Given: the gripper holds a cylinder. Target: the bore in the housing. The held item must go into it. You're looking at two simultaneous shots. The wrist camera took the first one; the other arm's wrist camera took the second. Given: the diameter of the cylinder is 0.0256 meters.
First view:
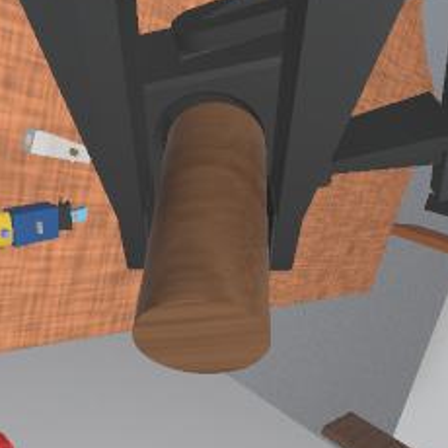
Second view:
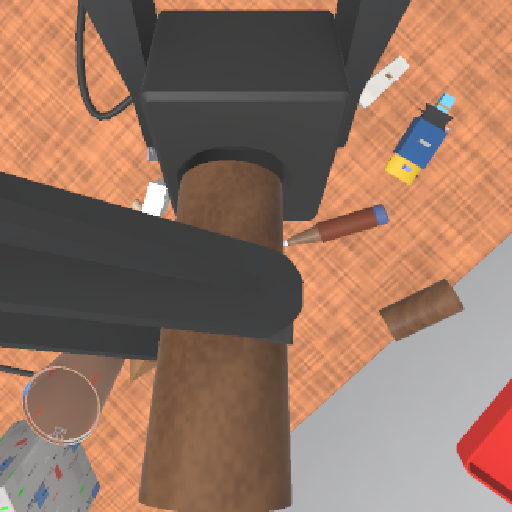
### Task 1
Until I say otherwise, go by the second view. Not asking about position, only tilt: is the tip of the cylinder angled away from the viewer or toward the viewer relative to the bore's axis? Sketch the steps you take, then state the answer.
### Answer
If it were straight, the cylinder would be seen about 59° from end-on
It's seen about 62° from end-on
Its back end leans 62 - 59 = 3° away from the viewer, so its tip points toward the viewer
Answer: toward

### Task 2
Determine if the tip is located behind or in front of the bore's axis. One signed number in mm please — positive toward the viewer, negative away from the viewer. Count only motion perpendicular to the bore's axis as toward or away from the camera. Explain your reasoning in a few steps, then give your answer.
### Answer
The second view: tip at (231, 187), bore at (235, 180)
The first view: tip at (216, 145), bore at (209, 141)
Let g be the gap along the axis, d the offset away from the second view's camera, and s the offset to the right in the second view
s ≈ -0.9 mm
In the second view it looks 1.8 mm out along the axis: 0.85 g + 0.53 d = 1.8
In the first view it looks 1.8 mm across the axis (right is positive): -0.98 d + 0.2 s = 1.8
Solving: g = 3.4 mm, d = -2.0 mm
Answer: 2.0

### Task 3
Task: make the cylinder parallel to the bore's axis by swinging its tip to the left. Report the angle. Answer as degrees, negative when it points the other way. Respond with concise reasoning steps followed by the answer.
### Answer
Tip at (231, 187)
50 mm back along its center line: (219, 433)
If it were straight, that would be at (225, 433)
The difference has a component of 6.3 px to the left
At about 5.62 px/mm, that's 6.3 / 5.62 = 1.1 mm
Its back end leans asin(1.1 / 50) = 1° that way, so its tip points to the right
Answer: 1
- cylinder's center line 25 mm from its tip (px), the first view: (211, 212)
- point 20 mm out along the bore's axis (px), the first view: (208, 192)
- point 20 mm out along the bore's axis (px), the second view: (233, 254)
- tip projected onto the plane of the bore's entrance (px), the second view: (231, 176)
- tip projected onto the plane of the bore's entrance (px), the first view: (216, 137)
